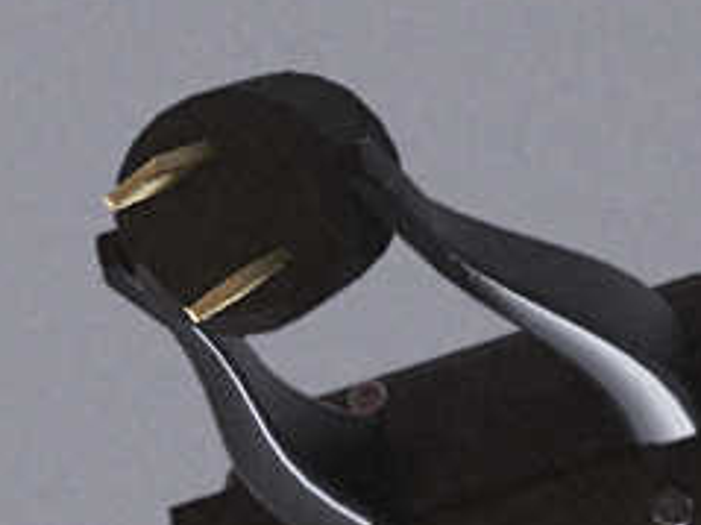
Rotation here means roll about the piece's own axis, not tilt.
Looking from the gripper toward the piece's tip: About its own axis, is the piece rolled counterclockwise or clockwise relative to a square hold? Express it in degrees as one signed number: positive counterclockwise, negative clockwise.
-17
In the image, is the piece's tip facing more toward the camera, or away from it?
Toward
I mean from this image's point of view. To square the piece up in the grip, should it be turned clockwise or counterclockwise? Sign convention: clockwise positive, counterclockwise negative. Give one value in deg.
17
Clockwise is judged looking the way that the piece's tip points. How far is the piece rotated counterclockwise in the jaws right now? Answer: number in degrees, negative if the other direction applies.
-17
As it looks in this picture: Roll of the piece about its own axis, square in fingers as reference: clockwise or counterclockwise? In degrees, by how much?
Counterclockwise, 17 degrees
